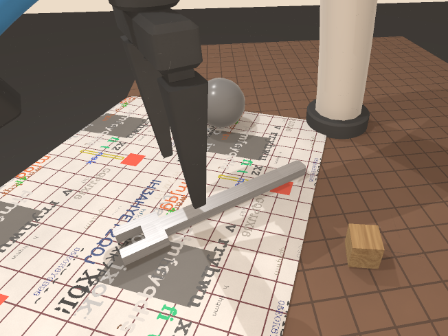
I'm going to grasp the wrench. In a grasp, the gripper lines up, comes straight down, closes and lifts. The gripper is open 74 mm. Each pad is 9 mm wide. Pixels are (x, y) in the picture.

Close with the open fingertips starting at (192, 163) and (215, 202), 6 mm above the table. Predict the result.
A finger hits the wrench on the way in.
